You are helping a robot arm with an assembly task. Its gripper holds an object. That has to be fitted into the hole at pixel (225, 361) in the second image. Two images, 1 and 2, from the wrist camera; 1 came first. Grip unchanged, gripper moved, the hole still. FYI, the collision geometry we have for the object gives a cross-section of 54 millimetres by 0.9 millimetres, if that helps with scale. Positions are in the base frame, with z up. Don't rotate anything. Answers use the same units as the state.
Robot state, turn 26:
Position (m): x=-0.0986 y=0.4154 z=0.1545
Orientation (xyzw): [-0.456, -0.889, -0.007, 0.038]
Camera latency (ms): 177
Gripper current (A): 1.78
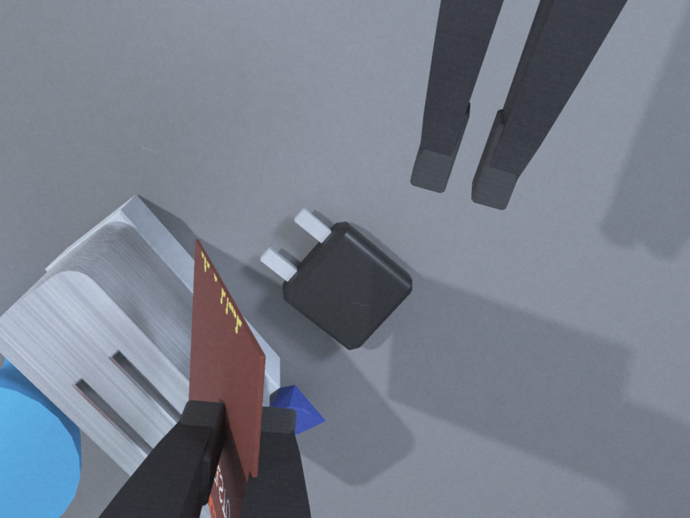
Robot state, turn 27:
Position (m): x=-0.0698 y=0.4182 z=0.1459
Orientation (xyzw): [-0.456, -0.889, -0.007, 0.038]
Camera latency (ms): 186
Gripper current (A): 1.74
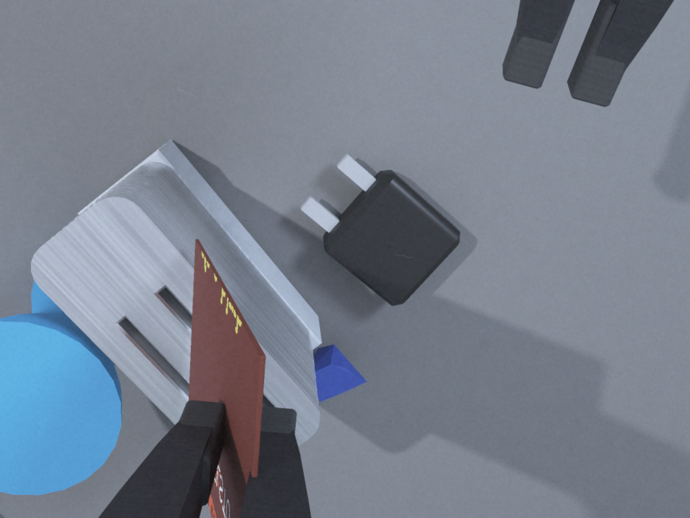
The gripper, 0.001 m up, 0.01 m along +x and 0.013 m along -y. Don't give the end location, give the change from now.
x=0.0100 y=-0.0130 z=0.0010

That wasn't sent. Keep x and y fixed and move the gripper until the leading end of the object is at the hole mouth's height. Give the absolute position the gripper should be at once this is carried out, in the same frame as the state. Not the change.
x=-0.0698 y=0.4182 z=0.1438

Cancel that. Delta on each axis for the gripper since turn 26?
x=0.0288 y=0.0028 z=-0.0086
